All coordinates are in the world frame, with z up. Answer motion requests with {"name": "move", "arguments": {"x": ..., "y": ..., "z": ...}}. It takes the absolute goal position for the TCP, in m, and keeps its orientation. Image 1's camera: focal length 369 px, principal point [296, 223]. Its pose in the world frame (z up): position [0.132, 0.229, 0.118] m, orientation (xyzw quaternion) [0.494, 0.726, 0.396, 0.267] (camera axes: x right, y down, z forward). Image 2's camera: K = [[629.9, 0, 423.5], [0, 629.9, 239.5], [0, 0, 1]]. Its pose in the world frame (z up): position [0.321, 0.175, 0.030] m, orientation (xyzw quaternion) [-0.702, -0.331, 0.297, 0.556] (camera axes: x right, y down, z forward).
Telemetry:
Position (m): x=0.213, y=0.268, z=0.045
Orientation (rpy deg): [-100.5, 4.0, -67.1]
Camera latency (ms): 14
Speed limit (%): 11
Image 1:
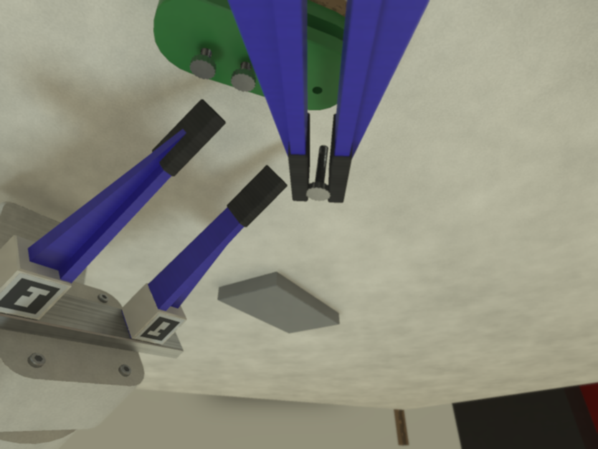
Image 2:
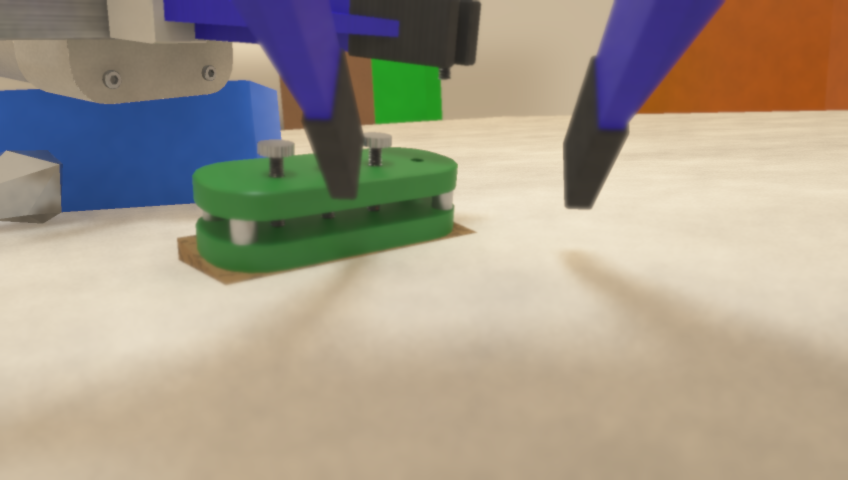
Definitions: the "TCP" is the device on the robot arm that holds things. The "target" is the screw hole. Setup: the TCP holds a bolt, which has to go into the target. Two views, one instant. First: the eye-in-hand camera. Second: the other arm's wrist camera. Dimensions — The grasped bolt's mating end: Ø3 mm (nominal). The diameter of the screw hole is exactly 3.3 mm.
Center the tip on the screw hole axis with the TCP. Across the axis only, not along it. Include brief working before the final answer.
Now at x=0.213, y=0.268, z=0.045
Move by x=-0.003, y=-0.004, z=0.001
x: 0.213 - 0.003 = 0.210
y: 0.268 - 0.004 = 0.264
z: 0.045 + 0.001 = 0.046
Answer: {"name": "move", "arguments": {"x": 0.210, "y": 0.264, "z": 0.046}}
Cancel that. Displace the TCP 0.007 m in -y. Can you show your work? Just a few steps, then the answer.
Now at x=0.213, y=0.268, z=0.045
Move by x=0.000, y=-0.007, z=0.000
x: 0.213 + 0.000 = 0.213
y: 0.268 - 0.007 = 0.261
z: 0.045 + 0.000 = 0.045
Answer: {"name": "move", "arguments": {"x": 0.213, "y": 0.261, "z": 0.045}}
